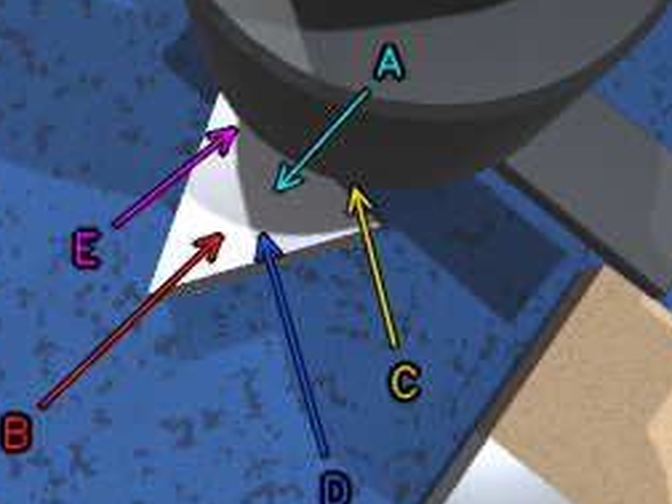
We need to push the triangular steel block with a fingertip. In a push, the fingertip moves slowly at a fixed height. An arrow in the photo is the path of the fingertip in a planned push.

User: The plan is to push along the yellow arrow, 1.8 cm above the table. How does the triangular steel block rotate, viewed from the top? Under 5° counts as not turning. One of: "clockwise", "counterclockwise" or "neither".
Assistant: counterclockwise
